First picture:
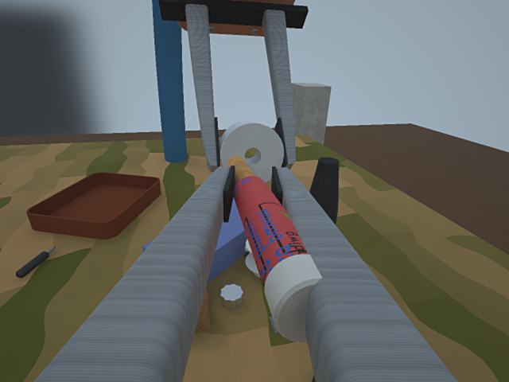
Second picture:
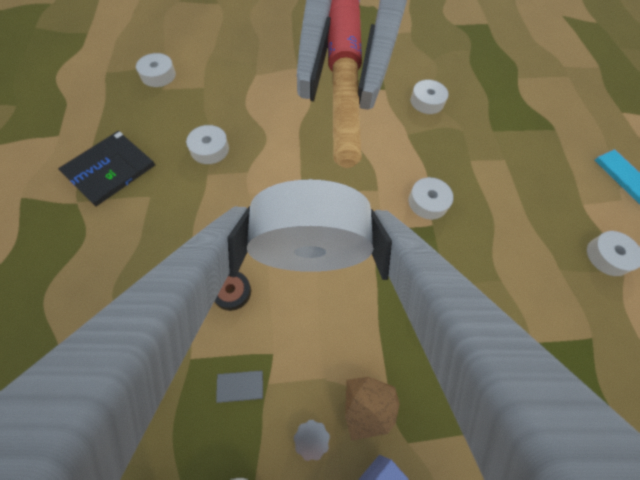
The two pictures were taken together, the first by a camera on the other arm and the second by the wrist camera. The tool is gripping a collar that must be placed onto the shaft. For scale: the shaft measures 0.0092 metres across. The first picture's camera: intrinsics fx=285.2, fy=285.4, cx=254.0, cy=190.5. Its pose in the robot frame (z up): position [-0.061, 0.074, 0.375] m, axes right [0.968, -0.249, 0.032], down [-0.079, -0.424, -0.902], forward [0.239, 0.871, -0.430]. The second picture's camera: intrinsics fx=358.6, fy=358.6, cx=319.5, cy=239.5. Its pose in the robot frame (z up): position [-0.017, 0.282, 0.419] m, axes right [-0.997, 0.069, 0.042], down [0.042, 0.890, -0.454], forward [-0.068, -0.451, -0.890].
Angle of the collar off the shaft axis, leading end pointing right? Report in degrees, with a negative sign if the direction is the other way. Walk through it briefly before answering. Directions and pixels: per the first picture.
Leading end at [252, 156]
10 mm back along its center line: [249, 151]
If it were straight, that would be at [249, 152]
The difference has a component of 0.1 px left
At about 1.65 px/mm, that's 0.1 / 1.65 = 0.1 mm
Its rear end leans asin(0.1 / 10) = 1° that way, so its leading end points right
Final answer: +1
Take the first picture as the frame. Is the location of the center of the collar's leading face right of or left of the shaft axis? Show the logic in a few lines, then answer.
Leading end at [252, 156], shaft at [235, 163]
Gap along the axis ≈ 17.6 mm
Pushed straight on, it lands at [259, 163]
Its miss has a component of 23.2 px right
Scale that way ≈ 1.96 px/mm
Offset = 23.2 / 1.96 = 11.8 mm
Final answer: right
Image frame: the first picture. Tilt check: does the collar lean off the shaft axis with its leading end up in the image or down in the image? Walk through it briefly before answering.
Leading end at [252, 156]
10 mm back along its center line: [249, 151]
If it were straight, that would be at [249, 152]
The difference has a component of 0.7 px up in the image
At about 1.65 px/mm, that's 0.7 / 1.65 = 0.4 mm
Its rear end leans asin(0.4 / 10) = 2° that way, so its leading end points down in the image
Final answer: down
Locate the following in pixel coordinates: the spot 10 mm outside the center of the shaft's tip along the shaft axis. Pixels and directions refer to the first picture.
[233, 159]
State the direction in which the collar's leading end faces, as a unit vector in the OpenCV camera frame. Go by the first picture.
[0.19, 0.36, -0.91]
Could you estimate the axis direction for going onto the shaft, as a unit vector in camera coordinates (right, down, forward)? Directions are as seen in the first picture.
[0.18, 0.33, -0.93]
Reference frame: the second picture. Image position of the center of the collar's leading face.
[310, 211]
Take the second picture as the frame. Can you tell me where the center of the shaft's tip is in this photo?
[347, 163]
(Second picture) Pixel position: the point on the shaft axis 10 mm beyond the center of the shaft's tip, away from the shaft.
[348, 190]
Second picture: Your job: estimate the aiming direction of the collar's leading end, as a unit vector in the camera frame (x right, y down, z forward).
[0.00, -0.92, 0.39]
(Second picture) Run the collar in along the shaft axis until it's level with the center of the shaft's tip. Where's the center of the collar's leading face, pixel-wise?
[311, 162]
